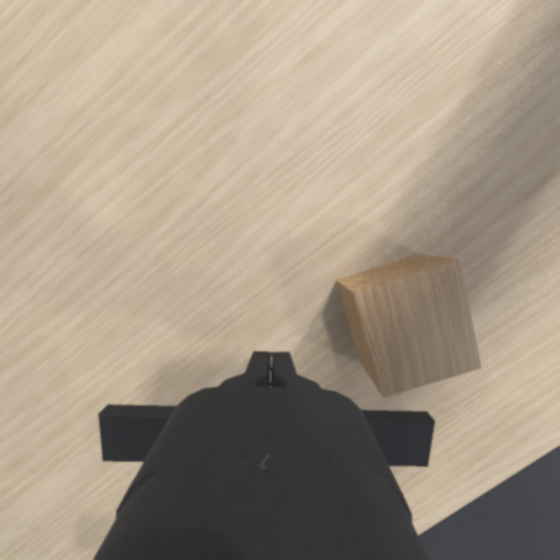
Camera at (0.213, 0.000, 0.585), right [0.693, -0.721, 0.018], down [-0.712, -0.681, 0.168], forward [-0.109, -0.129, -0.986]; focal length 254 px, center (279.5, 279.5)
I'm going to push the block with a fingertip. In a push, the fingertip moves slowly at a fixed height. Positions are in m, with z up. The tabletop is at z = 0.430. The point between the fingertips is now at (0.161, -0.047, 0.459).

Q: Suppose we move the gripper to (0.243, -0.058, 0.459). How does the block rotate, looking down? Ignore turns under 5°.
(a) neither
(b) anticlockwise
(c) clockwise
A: c

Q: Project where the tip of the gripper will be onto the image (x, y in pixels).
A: (399, 273)

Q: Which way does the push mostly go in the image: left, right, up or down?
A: right

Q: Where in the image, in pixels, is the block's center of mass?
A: (401, 319)

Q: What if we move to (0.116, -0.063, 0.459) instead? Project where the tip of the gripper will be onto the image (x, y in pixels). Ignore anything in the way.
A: (236, 441)

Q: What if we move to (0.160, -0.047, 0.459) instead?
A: (269, 370)

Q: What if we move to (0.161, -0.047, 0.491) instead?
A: (269, 410)

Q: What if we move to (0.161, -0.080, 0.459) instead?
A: (314, 407)

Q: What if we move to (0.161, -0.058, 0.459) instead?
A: (286, 382)

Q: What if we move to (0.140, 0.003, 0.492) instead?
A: (137, 368)

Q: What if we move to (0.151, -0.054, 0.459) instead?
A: (267, 389)
